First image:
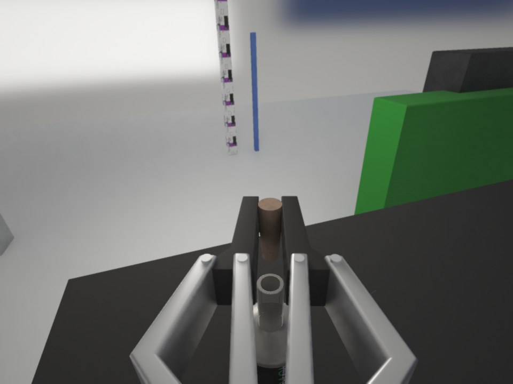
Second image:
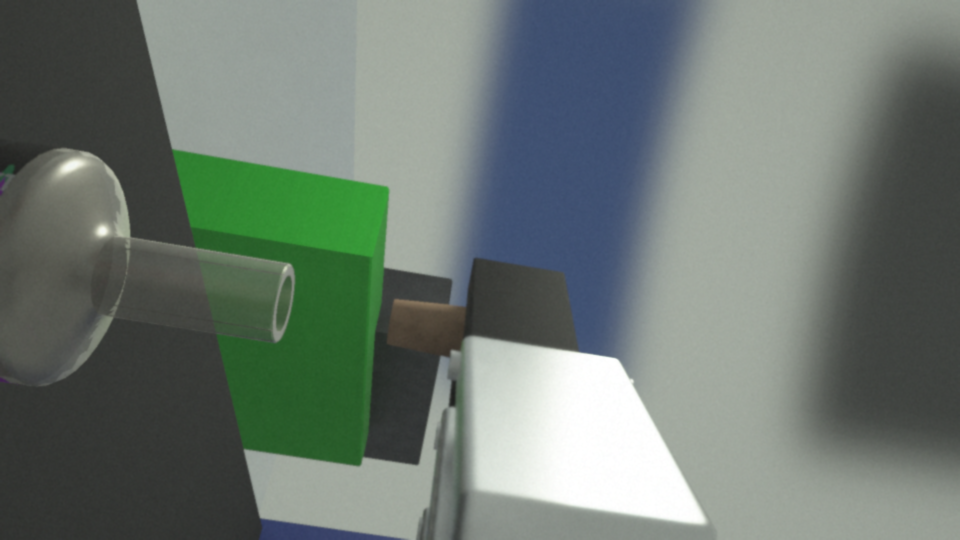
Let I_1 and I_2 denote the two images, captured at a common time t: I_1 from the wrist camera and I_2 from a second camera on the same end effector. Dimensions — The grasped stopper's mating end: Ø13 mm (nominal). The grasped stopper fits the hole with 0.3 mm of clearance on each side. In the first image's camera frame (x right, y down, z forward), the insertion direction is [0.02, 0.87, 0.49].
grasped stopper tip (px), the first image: [270, 255]
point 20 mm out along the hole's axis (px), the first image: [270, 261]
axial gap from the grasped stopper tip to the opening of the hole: 25 mm
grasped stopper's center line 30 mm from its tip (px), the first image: [270, 216]
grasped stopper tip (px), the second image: [390, 321]
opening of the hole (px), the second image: [284, 303]
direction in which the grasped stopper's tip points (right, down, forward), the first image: [0.02, 0.87, 0.49]
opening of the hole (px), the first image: [270, 283]
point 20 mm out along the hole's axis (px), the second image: [369, 317]
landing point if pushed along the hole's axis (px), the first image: [270, 283]
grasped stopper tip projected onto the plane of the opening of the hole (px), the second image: [283, 304]
